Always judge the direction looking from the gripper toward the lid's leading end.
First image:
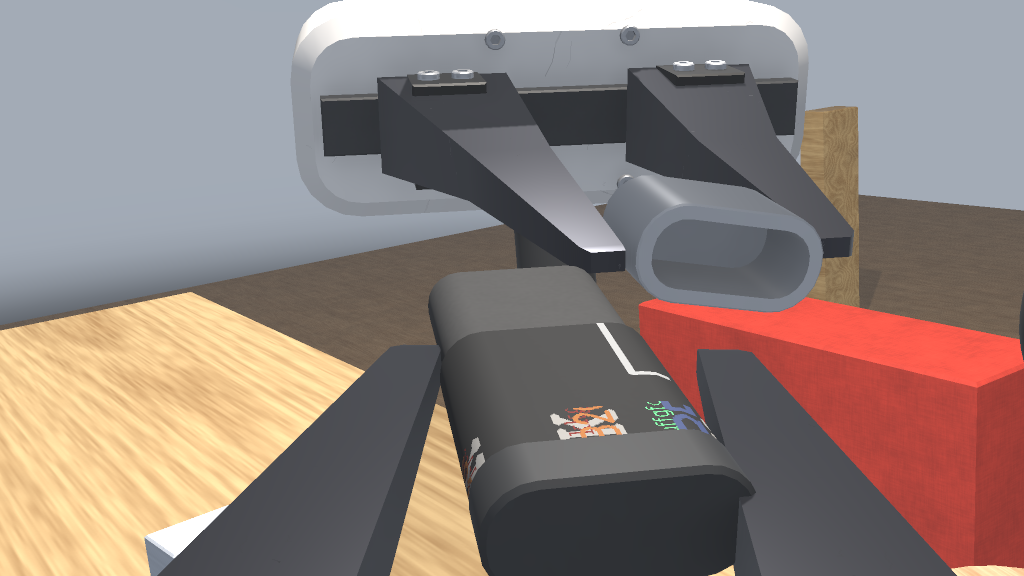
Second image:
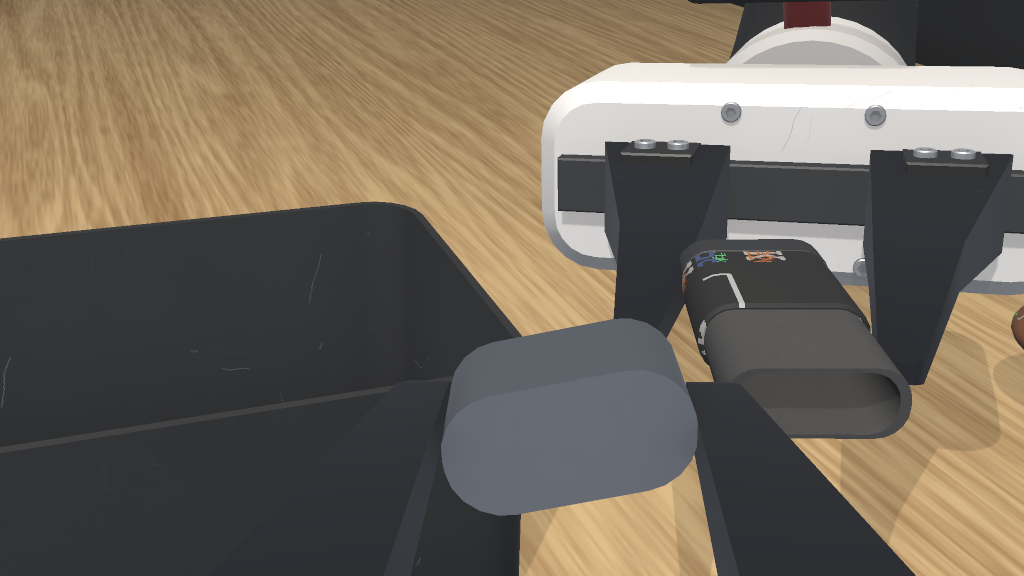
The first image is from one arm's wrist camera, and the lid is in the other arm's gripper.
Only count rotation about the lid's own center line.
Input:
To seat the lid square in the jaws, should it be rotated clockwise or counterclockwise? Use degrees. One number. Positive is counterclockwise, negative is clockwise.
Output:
-11
